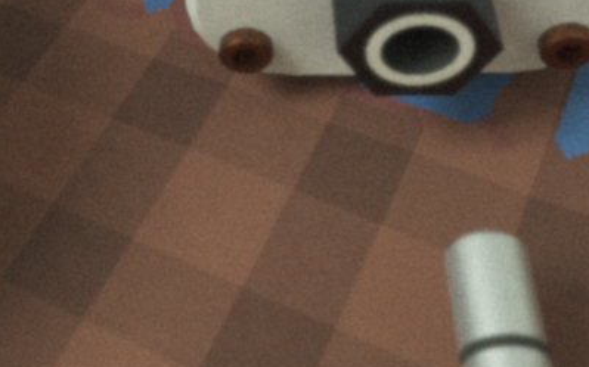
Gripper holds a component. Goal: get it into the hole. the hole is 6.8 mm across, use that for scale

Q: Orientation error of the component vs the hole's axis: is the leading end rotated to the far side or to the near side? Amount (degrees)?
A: 0°
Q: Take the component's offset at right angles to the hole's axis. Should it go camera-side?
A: Yes.
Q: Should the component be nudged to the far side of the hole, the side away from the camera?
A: No
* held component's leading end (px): (483, 244)
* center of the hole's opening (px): (419, 50)
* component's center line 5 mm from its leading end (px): (494, 303)
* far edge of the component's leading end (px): (485, 259)
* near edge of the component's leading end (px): (481, 229)
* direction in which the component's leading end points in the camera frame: [0.04, -0.68, 0.73]
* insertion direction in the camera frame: [0.04, -0.68, 0.73]
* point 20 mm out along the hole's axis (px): (453, 260)
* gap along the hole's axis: 15.2 mm
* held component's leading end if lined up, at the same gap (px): (444, 203)
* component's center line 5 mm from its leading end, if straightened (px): (494, 303)
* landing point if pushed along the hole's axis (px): (455, 92)
